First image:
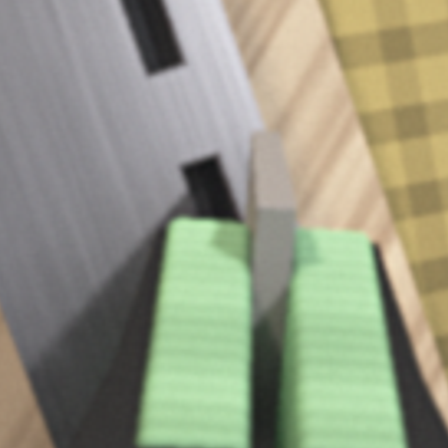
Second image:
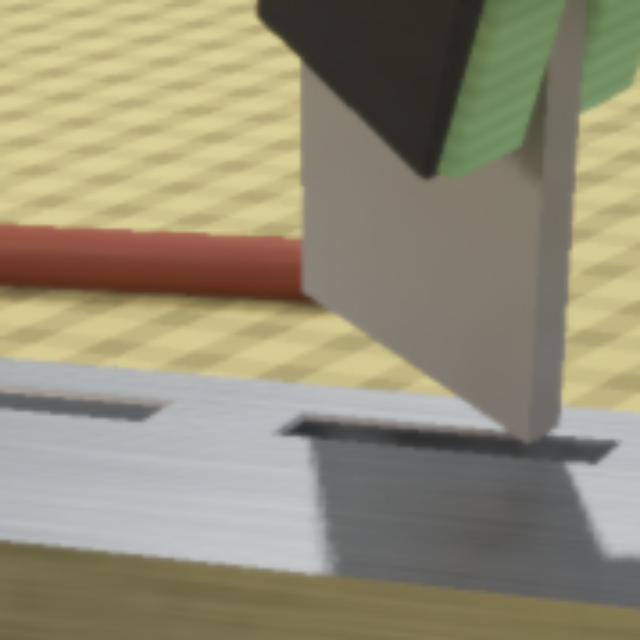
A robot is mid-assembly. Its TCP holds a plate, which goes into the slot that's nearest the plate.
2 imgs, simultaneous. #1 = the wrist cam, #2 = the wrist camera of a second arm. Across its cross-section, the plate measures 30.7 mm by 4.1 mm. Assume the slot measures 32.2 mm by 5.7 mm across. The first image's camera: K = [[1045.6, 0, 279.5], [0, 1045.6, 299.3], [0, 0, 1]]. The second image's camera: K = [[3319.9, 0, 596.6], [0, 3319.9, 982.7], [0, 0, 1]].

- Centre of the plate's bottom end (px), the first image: [257, 232]
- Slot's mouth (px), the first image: [234, 259]
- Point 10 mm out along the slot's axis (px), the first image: [247, 258]
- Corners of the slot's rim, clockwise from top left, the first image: [182, 167], [216, 155], [285, 350], [252, 362]
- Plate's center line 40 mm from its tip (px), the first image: [263, 322]
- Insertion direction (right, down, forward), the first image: [-0.24, -0.01, 0.97]
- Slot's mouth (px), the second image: [445, 437]
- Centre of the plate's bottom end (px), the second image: [428, 359]
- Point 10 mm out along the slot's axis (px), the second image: [438, 333]
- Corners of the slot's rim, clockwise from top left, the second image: [277, 433], [304, 414], [616, 442], [593, 462]
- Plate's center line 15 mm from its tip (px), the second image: [432, 225]
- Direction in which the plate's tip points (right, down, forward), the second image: [-0.06, 0.67, 0.74]
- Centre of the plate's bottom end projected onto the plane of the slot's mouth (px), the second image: [432, 423]
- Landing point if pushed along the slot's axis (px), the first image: [249, 234]

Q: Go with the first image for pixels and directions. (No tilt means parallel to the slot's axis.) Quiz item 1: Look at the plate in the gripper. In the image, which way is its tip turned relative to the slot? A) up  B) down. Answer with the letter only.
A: A

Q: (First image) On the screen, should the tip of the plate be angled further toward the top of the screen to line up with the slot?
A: No

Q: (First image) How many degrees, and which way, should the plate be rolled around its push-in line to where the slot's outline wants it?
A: 22° counterclockwise.

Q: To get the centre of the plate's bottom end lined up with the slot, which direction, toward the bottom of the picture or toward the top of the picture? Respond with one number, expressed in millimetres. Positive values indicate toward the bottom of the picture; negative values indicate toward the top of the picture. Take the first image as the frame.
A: +3.9

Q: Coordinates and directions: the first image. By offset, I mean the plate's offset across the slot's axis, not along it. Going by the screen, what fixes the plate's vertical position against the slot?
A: Bring it lower

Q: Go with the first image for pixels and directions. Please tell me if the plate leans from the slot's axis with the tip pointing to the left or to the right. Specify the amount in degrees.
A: Right, 11 deg

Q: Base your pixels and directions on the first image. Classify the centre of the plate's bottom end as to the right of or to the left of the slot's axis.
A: Right

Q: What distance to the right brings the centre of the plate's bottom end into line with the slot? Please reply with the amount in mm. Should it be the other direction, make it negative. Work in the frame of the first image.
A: -2.3
